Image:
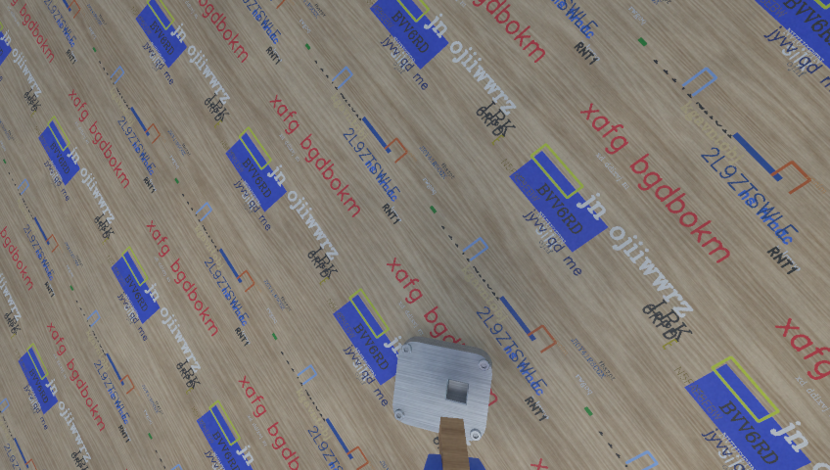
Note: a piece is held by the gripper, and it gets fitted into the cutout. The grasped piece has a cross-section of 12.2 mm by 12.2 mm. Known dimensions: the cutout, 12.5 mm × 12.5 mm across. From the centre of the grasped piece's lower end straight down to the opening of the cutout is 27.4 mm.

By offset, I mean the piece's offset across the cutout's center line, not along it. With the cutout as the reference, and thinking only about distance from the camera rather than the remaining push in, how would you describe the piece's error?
Further from the camera than the target
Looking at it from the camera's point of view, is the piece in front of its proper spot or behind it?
behind
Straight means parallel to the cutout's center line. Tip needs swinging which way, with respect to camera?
Away from the camera.
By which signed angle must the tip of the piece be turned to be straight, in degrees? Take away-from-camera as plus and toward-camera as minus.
+16°
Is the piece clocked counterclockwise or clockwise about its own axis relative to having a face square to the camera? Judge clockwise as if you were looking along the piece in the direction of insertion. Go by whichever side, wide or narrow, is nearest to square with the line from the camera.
Clockwise
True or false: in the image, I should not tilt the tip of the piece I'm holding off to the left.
True
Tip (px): (450, 425)
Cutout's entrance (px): (456, 391)
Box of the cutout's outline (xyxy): [445, 379, 468, 404]
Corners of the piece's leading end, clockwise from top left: (441, 416), (461, 418), (459, 433), (439, 432)
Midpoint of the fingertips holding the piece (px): (452, 462)
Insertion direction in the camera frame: [0.25, 0.00, 0.97]
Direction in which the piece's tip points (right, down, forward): [0.04, -0.31, 0.95]
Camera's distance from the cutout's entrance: 23.1 cm
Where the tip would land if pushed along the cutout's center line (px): (456, 401)
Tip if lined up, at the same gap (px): (451, 414)
